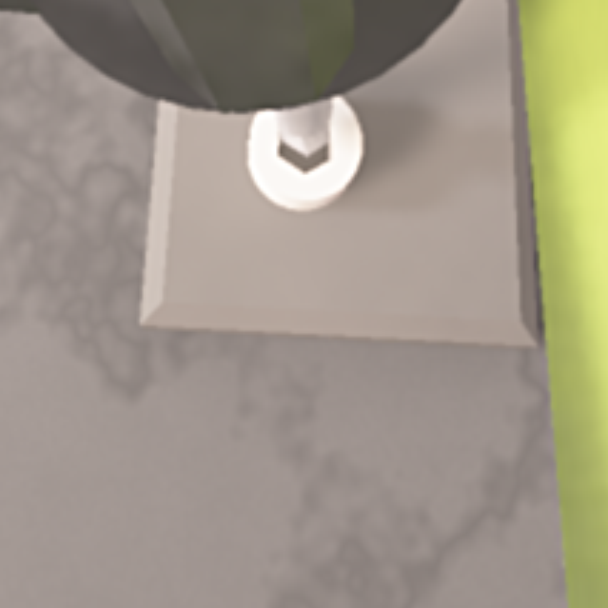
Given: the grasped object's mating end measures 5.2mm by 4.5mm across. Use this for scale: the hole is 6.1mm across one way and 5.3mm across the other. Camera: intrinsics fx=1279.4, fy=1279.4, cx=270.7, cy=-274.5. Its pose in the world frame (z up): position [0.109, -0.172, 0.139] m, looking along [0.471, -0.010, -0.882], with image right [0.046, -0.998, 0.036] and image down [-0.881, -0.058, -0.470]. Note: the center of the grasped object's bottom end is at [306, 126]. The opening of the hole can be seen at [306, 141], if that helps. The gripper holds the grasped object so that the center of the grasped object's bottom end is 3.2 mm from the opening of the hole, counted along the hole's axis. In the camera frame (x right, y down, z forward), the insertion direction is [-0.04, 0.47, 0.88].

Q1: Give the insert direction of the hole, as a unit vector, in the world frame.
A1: [0.00, 0.00, -1.00]

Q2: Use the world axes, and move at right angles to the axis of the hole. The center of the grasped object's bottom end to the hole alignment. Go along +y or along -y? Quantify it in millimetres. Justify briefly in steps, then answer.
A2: Move right ≈ 0.1 mm, along [0.05, -1.00, 0.00]
Move toward the bottom of the picture ≈ 0.8 mm, along [-1.00, -0.05, 0.00]
y: 0.1 × -1.0 + 0.8 × -0.05 = -0.1 mm
Answer: 0.1 mm -y

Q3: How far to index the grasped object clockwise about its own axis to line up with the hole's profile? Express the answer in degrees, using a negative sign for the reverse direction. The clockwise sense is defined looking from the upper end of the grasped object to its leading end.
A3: 2

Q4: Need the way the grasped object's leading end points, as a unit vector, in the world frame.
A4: [0.03, -0.10, -0.99]

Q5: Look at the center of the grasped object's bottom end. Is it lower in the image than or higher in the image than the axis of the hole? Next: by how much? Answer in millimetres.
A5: 0.8 mm higher

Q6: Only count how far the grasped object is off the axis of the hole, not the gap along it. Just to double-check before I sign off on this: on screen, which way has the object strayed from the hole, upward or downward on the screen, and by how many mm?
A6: Upward, 0.8 mm

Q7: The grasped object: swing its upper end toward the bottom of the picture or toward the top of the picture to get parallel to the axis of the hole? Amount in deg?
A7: 1 degree up

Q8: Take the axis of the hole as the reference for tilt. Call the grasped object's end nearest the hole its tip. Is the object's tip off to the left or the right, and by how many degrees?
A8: The right, 6°

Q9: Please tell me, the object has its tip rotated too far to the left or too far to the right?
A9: Too far to the right.
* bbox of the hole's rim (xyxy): [277, 109, 334, 173]
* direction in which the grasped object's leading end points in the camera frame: [0.06, 0.45, 0.89]
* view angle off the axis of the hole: 11 degrees
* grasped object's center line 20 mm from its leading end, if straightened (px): [322, 76]
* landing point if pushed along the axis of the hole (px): [304, 132]
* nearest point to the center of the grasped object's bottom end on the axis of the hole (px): [308, 134]
